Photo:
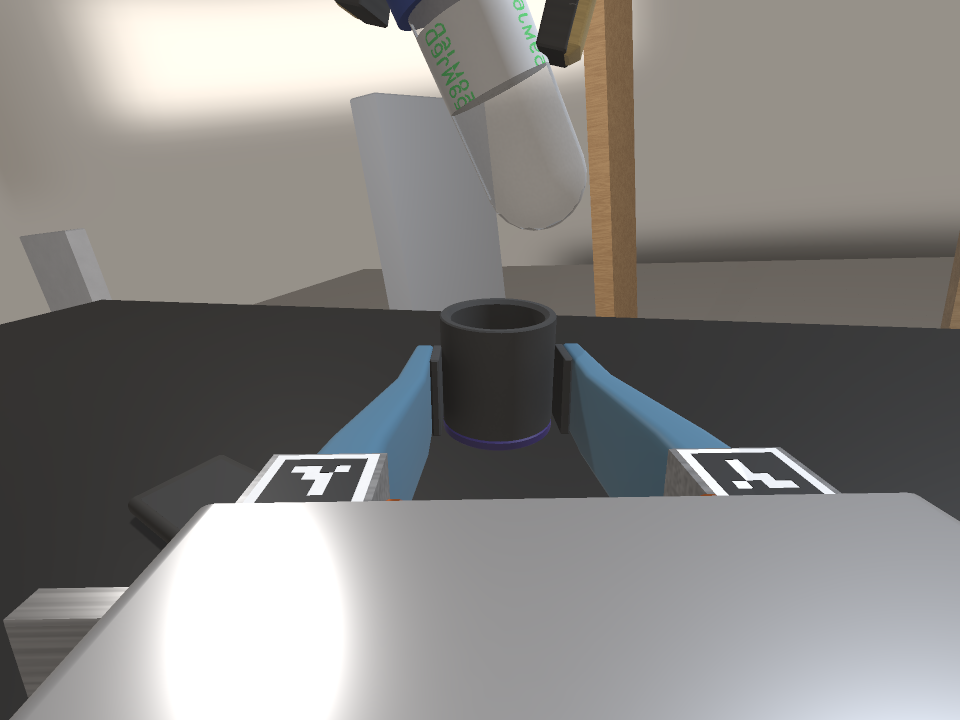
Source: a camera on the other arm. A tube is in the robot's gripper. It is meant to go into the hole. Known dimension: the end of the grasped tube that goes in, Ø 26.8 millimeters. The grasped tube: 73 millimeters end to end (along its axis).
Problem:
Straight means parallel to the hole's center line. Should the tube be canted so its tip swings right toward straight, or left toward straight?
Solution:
Left
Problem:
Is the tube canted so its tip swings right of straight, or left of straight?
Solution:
Right
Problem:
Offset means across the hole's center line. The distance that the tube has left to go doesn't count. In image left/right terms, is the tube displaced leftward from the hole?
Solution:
No
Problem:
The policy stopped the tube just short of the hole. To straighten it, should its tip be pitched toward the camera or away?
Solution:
Its tip should be pitched toward the camera.
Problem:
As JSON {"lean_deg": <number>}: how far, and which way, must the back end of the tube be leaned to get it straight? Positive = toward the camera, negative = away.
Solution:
{"lean_deg": -3}
